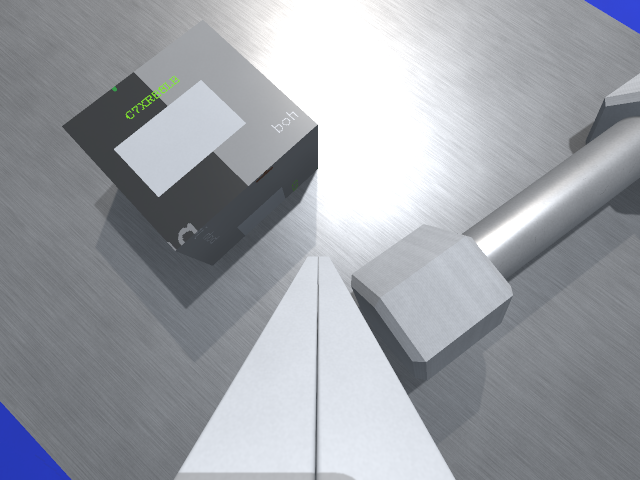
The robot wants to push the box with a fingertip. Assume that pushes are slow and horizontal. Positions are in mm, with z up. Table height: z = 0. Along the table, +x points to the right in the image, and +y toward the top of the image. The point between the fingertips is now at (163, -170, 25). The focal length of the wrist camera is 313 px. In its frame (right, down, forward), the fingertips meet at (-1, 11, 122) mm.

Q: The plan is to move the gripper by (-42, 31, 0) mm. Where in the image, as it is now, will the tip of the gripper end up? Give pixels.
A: (215, 194)

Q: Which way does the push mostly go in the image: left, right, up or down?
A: left

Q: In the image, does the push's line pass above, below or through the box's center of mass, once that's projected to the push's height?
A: Below it

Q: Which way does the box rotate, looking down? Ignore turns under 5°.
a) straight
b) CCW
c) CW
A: c

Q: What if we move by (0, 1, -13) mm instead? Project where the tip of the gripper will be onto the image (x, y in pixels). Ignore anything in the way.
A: (318, 271)

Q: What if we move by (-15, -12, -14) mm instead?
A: (282, 300)

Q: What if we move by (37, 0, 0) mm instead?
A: (413, 269)
